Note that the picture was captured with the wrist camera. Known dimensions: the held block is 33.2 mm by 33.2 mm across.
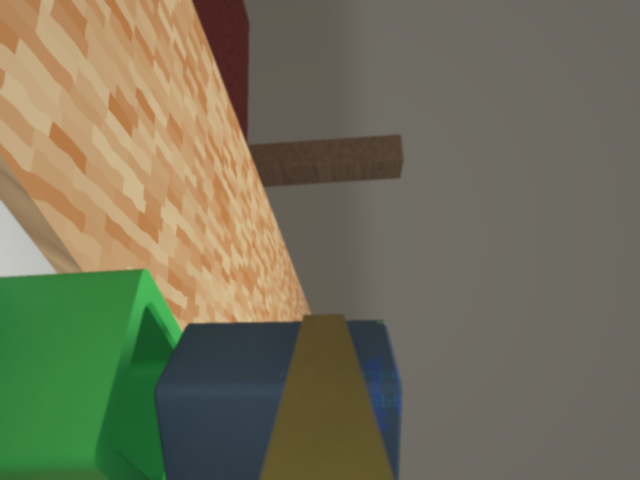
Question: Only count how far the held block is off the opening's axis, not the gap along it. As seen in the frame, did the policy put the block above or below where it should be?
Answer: Below

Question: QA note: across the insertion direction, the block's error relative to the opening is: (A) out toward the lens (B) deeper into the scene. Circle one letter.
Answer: B

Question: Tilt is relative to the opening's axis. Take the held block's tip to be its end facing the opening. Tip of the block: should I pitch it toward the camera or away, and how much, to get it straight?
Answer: Away, 3°
